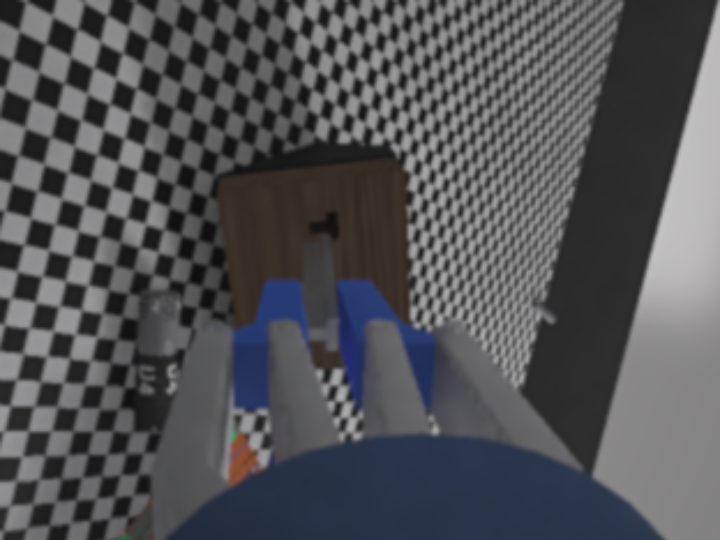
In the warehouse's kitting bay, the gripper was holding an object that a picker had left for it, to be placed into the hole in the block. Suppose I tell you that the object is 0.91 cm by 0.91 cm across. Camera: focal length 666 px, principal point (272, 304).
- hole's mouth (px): (324, 226)
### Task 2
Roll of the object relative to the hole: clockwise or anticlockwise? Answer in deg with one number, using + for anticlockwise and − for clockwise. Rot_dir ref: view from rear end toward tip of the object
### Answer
-6
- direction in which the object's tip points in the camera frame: [0.05, -0.41, 0.91]
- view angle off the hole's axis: 18°
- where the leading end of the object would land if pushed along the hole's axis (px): (314, 238)
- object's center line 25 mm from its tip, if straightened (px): (322, 272)
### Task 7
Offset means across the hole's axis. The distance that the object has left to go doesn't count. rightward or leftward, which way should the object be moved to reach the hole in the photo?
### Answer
rightward
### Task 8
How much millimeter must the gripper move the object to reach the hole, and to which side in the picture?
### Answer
4.3 mm to the right
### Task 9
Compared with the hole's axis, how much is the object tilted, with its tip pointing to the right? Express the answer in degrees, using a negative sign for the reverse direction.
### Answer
3
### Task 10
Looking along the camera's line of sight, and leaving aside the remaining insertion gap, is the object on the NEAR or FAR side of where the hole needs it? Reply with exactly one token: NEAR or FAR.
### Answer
FAR
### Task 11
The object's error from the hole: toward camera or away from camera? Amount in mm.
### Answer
Away from camera, 3.4 mm.
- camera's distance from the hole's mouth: 23.9 cm
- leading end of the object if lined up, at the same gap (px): (326, 234)
